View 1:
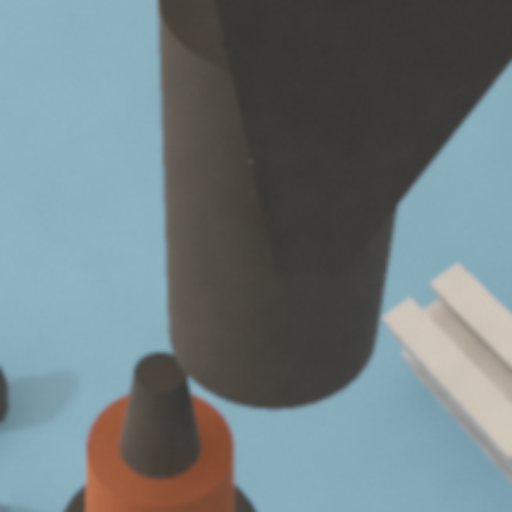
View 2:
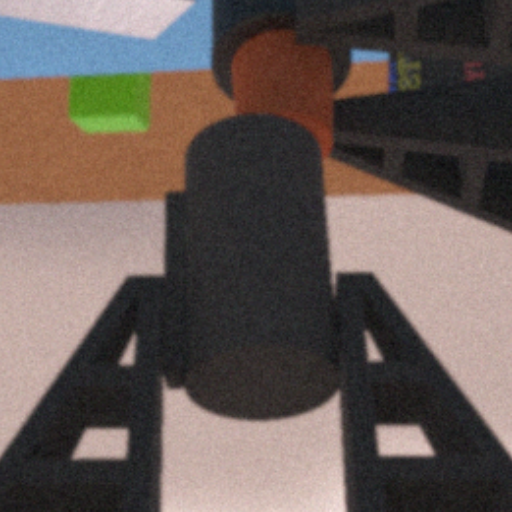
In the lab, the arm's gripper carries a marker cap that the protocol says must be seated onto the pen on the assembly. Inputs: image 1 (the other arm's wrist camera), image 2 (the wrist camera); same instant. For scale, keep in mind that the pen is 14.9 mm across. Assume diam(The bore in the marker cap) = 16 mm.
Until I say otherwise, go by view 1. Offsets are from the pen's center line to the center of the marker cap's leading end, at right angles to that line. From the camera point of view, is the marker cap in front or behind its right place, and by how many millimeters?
Behind, 5 mm

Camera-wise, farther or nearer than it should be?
Farther

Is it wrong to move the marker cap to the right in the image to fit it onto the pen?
Yes

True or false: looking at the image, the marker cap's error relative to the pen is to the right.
True

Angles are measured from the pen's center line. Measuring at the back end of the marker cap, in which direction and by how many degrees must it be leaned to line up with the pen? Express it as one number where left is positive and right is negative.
-1.5°

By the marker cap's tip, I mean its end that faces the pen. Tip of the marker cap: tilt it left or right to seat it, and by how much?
Left by 1.5°
